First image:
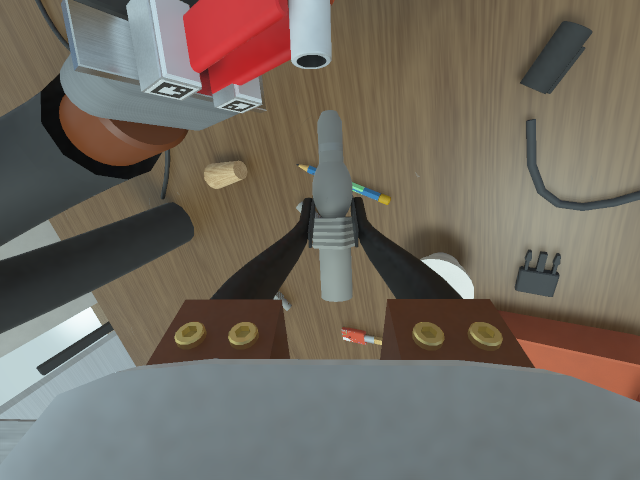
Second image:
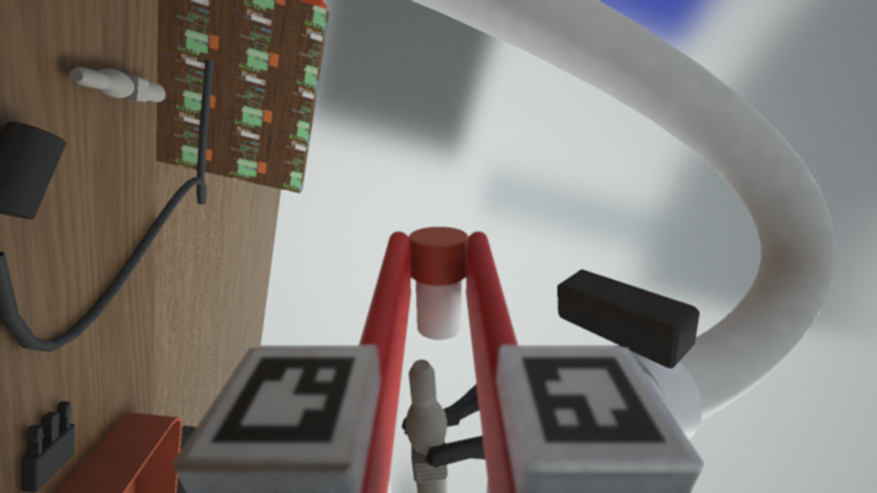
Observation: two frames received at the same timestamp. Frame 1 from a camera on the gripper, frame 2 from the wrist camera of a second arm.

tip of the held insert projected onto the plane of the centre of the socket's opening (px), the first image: (327, 65)
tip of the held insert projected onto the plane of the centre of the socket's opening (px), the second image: (419, 323)
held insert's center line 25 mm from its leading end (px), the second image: (426, 421)
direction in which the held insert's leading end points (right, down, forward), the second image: [-0.05, -0.91, -0.40]
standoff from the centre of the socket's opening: 15.4 mm
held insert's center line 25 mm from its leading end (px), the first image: (332, 184)
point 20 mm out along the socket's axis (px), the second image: (439, 381)
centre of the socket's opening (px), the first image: (311, 61)

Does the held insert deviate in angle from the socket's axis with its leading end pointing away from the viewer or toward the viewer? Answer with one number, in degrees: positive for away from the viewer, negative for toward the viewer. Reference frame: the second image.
-2.8

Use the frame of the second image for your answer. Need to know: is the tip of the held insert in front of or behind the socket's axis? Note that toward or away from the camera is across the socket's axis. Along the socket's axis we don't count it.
behind

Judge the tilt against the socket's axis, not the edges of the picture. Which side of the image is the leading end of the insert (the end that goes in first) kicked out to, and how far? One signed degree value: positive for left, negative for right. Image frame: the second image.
2.6°

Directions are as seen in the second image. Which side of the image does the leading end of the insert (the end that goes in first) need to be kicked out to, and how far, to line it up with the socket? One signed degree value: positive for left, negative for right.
-2.6°

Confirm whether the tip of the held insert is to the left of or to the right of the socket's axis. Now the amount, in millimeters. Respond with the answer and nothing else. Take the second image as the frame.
5.9 mm left
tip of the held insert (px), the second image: (420, 364)
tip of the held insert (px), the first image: (329, 112)
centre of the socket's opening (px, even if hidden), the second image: (439, 328)
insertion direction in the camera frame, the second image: [-0.01, -0.93, -0.36]

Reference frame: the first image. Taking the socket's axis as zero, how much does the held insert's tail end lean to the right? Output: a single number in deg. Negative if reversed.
+0.8

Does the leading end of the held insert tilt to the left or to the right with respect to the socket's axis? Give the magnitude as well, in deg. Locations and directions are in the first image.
0.8° left
